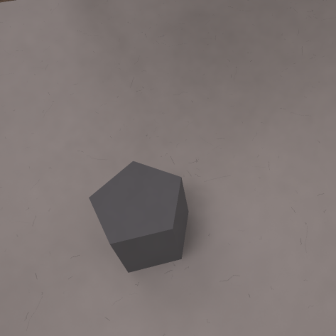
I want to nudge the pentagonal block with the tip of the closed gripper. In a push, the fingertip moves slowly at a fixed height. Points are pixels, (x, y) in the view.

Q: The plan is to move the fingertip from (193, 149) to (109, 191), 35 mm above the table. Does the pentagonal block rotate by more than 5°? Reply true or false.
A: true

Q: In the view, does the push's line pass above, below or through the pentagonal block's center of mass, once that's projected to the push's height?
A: Above it

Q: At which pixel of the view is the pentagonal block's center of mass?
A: (144, 217)
